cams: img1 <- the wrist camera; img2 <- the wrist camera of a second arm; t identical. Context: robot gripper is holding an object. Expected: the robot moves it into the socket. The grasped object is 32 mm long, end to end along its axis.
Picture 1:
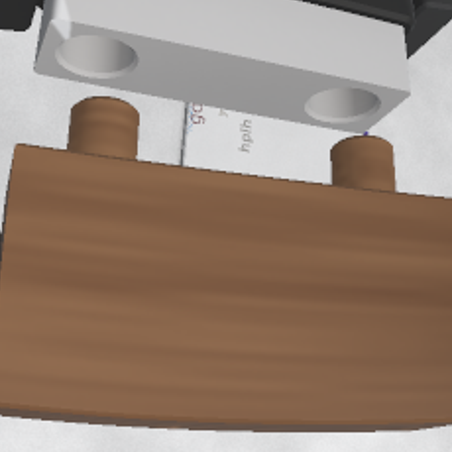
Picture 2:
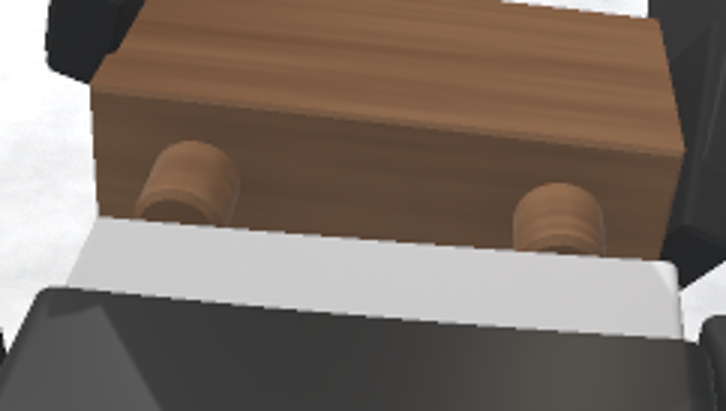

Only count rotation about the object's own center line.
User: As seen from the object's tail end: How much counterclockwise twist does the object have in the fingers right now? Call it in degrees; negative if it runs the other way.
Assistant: -18

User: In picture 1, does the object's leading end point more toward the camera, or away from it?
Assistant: Away

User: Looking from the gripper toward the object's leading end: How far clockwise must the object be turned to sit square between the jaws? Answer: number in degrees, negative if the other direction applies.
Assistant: -18
